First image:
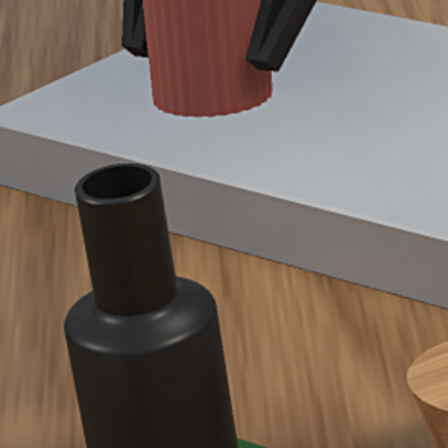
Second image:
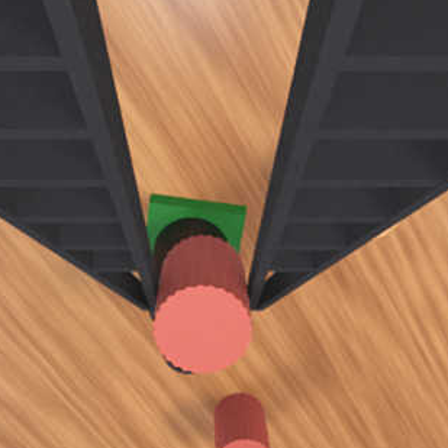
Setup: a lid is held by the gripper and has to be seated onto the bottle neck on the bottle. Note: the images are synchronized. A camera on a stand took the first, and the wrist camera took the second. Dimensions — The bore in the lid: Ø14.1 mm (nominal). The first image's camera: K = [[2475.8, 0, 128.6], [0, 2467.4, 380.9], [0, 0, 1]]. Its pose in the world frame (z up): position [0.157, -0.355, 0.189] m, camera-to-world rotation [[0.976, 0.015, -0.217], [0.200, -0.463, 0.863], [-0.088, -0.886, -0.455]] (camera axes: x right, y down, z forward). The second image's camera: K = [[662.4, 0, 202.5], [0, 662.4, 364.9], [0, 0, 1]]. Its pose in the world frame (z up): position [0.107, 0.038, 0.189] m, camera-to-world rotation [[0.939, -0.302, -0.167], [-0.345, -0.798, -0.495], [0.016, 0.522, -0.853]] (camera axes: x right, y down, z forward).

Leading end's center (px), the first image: (212, 96)
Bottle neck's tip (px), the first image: (116, 182)
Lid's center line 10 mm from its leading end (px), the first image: (207, 32)
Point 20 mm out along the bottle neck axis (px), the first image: (94, 55)
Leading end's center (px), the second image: (203, 275)
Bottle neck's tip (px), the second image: (189, 354)
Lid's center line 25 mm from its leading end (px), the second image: (202, 328)
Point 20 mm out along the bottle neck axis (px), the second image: (187, 409)
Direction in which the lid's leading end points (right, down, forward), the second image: [0.00, -0.50, 0.86]
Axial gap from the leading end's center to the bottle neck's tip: 2.9 mm
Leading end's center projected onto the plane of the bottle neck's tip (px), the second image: (203, 268)
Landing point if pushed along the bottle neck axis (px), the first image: (215, 114)

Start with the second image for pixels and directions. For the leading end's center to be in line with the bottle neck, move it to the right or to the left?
Left

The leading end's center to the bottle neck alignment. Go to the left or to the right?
Left

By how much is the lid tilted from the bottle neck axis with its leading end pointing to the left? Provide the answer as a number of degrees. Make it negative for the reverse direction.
0

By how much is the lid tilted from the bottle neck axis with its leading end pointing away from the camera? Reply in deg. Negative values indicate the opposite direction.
7

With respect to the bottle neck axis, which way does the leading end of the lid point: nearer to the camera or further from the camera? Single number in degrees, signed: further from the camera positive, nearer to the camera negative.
7

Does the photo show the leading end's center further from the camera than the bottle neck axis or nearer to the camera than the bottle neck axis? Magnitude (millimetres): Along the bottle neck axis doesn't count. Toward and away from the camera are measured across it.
Nearer, 23.1 mm

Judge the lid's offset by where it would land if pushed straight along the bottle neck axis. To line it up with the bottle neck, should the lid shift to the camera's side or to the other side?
the other side
